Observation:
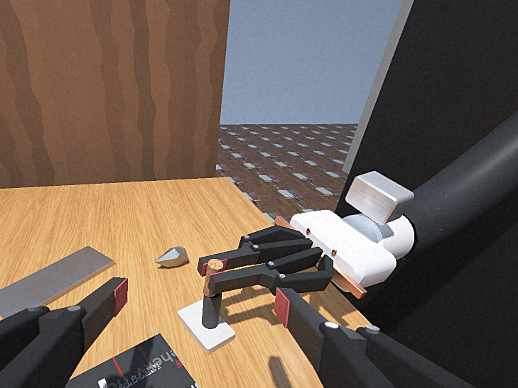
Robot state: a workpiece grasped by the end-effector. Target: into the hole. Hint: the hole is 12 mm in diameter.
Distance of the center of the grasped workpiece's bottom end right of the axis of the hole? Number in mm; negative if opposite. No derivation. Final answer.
-3.6

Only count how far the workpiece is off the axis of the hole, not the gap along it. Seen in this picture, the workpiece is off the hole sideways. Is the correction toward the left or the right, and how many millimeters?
Toward the right, 3.6 mm

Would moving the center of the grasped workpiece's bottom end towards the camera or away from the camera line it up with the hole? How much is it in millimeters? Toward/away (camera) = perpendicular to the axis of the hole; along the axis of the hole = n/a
1.7 mm away

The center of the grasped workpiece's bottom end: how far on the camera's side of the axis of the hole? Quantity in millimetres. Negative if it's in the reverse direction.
1.7

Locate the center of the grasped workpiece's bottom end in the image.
[209, 292]

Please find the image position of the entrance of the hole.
[213, 293]

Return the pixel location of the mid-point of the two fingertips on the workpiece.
[205, 275]

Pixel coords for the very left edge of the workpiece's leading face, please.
[202, 291]

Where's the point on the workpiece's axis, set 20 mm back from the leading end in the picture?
[212, 276]

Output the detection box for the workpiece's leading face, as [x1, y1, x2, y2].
[202, 287, 215, 297]

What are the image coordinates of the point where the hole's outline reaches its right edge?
[219, 293]

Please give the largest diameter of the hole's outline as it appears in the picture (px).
14

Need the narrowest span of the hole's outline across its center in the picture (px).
9

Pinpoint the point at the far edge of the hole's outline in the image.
[213, 288]

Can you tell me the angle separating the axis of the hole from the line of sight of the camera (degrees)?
46

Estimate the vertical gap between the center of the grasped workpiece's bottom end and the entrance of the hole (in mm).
1.9

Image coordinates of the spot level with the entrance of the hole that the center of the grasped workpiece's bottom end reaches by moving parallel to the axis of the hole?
[208, 293]

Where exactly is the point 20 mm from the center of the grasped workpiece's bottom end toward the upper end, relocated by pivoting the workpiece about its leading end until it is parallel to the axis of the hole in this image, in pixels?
[210, 274]
